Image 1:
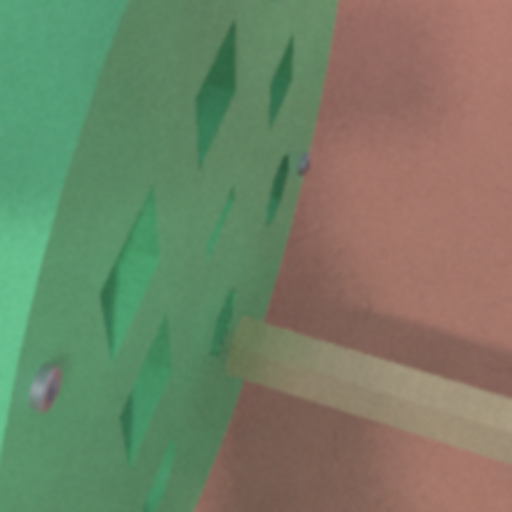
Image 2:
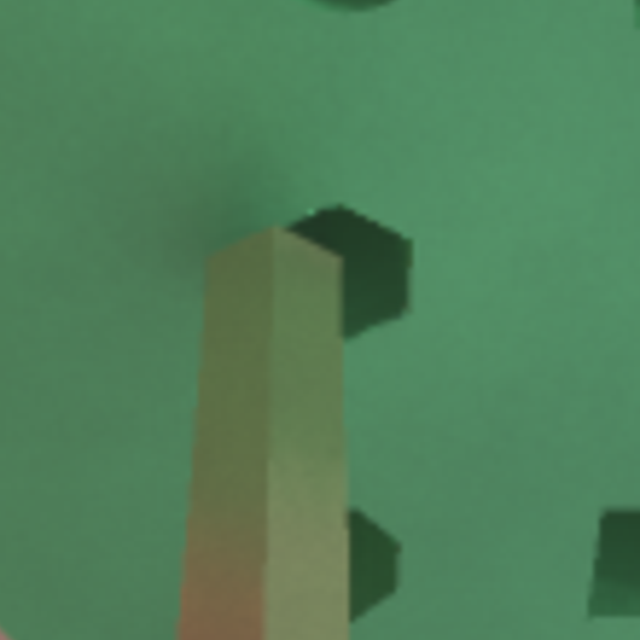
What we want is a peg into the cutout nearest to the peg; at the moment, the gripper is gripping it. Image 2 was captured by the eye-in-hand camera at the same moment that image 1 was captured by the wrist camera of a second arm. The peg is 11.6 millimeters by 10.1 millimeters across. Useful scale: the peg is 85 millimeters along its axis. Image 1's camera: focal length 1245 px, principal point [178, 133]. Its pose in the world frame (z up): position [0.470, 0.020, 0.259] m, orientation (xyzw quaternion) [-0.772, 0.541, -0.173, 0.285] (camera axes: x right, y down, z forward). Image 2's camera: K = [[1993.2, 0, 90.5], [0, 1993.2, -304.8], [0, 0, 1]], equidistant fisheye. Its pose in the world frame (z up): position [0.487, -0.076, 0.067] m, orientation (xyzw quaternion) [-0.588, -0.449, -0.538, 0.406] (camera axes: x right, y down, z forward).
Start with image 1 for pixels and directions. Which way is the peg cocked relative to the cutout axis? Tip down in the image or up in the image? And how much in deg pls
0 degrees

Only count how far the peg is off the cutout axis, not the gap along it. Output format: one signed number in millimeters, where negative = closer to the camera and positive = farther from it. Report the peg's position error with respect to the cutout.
4

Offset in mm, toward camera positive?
-4 mm
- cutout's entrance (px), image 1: [223, 323]
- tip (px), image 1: [236, 345]
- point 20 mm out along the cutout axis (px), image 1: [335, 358]
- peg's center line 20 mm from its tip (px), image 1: [347, 379]
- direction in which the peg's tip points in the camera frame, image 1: [-0.93, -0.25, 0.25]
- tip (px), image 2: [272, 288]
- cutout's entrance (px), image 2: [333, 278]
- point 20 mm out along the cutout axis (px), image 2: [338, 427]
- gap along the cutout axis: 3 mm
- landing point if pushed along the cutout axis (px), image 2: [273, 270]
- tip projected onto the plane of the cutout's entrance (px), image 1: [222, 340]
